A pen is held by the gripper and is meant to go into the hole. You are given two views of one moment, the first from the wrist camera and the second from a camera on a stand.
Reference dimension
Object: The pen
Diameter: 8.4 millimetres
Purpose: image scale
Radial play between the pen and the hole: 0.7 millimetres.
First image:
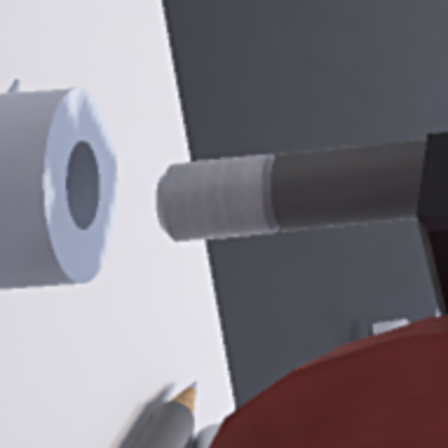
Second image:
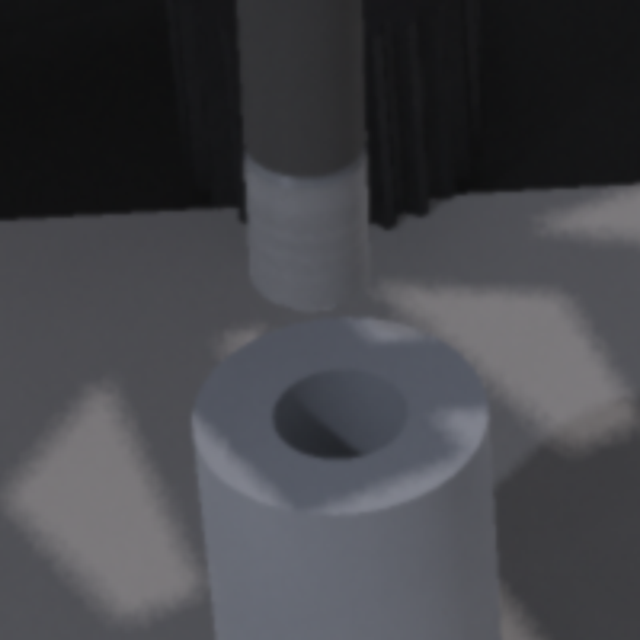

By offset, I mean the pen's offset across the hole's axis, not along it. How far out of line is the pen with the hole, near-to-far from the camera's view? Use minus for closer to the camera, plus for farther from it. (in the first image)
-2.2 mm
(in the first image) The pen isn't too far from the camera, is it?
No, it isn't.
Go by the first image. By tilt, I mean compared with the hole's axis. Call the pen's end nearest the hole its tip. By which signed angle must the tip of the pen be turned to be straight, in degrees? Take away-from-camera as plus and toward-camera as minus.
-2°
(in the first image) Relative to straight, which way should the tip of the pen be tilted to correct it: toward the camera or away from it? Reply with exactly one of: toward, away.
toward
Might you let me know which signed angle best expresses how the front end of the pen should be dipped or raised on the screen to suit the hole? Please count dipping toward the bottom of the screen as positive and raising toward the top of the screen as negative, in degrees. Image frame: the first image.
-2°
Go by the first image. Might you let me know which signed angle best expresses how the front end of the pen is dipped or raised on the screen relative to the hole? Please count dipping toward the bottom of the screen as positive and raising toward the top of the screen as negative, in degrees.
+2°
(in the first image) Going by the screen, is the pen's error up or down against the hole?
The error is down on the screen.
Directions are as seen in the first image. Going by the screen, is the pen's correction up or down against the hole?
The correction is up on the screen.
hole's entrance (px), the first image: [83, 184]
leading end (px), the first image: [166, 203]
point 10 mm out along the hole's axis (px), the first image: [175, 178]
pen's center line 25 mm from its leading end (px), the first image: [396, 180]
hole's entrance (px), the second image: [340, 414]
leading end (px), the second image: [310, 282]
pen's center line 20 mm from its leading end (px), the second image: [301, 51]
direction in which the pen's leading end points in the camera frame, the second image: [-0.03, 0.68, 0.74]
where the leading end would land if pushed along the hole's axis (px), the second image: [319, 386]
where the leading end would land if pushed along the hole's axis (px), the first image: [76, 210]
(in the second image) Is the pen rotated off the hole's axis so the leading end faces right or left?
left
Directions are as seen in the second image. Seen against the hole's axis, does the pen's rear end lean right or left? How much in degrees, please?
right, 2°
